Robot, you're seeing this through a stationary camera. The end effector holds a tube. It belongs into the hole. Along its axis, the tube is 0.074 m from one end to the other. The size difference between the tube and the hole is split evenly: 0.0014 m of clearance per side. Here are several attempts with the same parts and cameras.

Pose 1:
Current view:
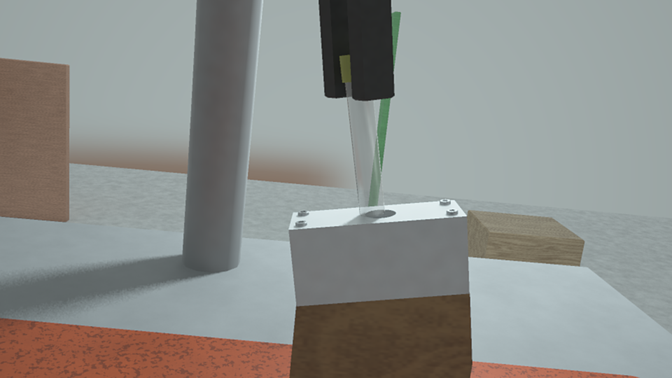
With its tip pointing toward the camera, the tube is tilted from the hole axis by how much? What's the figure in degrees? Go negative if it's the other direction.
1
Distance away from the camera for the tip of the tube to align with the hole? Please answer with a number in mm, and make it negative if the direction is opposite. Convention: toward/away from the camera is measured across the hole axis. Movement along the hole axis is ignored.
0.6
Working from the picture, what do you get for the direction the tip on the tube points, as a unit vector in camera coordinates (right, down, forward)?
[0.11, 0.97, 0.19]

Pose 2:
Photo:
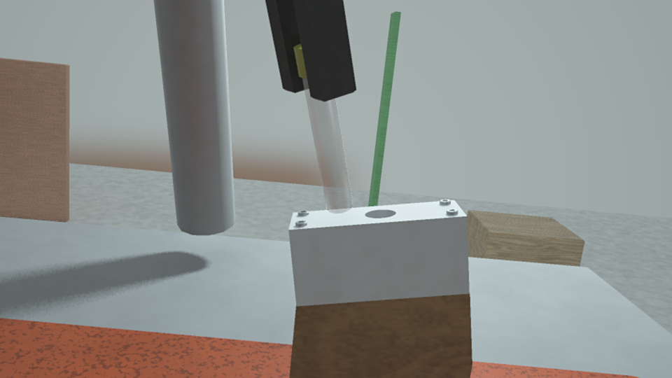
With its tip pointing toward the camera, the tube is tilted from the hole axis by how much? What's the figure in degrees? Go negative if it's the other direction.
-11
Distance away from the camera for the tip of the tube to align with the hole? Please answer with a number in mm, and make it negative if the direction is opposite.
11.3
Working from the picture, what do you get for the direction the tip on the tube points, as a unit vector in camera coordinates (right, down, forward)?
[0.16, 0.91, 0.39]

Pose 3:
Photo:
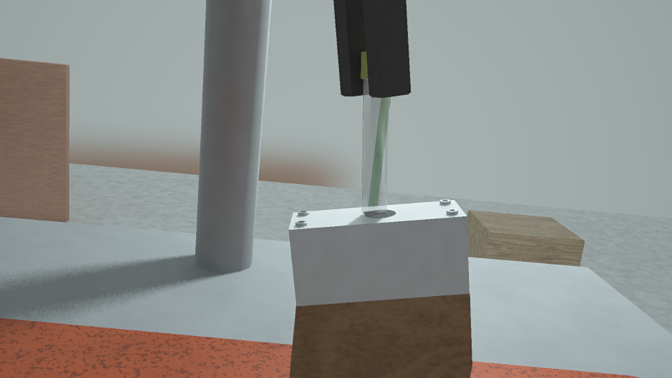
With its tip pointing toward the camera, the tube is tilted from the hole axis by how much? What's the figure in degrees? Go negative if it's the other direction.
6
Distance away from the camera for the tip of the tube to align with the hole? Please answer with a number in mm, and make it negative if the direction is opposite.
0.8
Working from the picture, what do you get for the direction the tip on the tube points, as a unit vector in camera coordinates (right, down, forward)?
[-0.01, 0.99, 0.11]

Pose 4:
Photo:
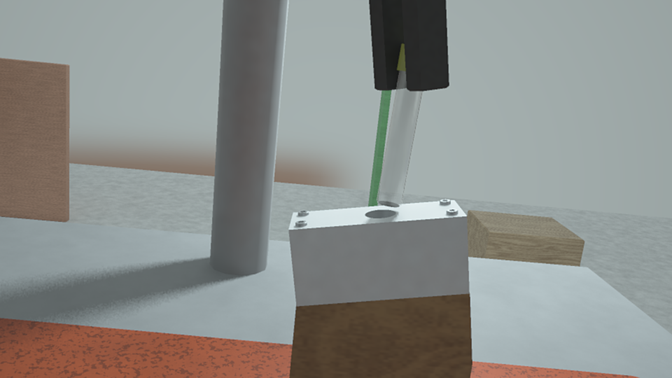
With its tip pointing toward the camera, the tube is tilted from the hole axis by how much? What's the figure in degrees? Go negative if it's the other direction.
2
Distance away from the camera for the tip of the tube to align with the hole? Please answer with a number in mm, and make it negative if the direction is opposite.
-3.4
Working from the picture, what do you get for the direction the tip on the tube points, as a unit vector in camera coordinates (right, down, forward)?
[-0.16, 0.97, 0.19]

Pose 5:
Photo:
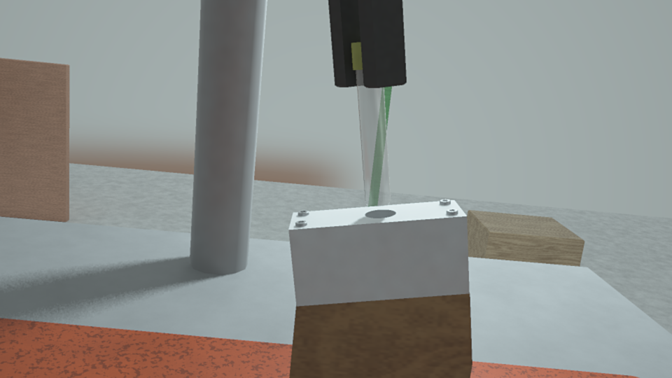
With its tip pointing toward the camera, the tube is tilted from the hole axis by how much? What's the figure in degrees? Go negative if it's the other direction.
0
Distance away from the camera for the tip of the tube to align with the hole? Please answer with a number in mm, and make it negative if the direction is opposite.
0.7
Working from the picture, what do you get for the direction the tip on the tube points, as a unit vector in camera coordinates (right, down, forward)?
[0.08, 0.97, 0.22]

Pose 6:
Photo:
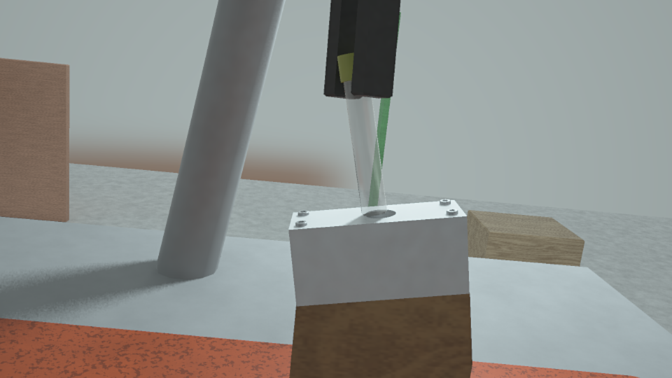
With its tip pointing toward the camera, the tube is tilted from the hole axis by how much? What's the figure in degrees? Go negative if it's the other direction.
6
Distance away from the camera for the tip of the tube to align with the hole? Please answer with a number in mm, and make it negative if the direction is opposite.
1.8
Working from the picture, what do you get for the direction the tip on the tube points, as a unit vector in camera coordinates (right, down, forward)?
[0.14, 0.98, 0.11]

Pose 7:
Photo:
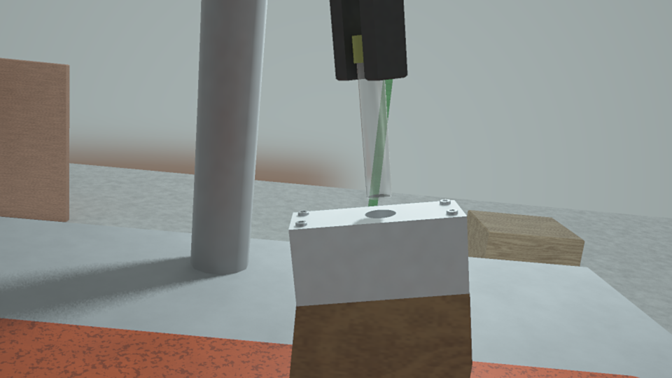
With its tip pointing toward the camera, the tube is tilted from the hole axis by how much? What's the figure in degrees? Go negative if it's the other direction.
0
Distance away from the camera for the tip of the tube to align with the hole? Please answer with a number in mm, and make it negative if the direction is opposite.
0.0
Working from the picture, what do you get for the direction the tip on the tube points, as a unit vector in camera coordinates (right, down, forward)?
[0.08, 0.97, 0.21]

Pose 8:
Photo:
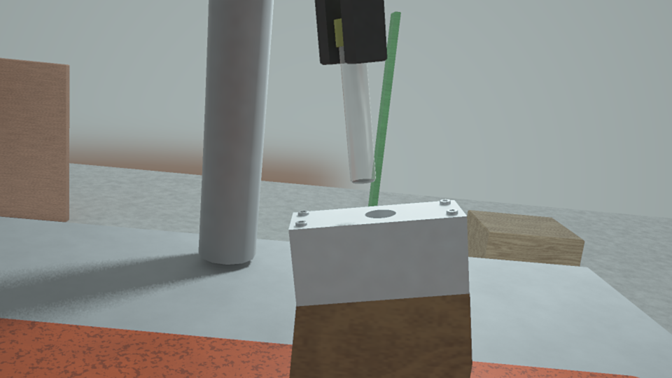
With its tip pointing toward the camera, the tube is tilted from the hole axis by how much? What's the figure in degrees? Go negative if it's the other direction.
1
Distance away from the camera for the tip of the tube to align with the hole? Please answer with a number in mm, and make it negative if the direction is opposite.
-1.7
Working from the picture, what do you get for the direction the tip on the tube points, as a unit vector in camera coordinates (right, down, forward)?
[0.09, 0.98, 0.20]
